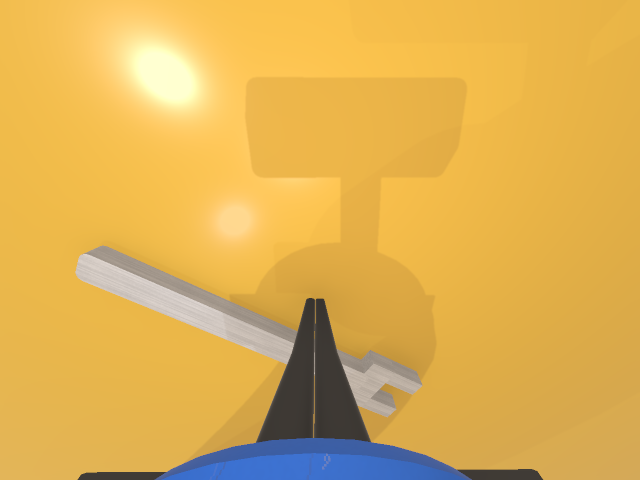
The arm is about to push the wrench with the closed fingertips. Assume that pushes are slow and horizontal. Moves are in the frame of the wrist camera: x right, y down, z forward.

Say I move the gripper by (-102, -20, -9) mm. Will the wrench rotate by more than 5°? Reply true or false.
true

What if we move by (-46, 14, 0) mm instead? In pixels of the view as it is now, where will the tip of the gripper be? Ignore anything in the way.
(222, 337)
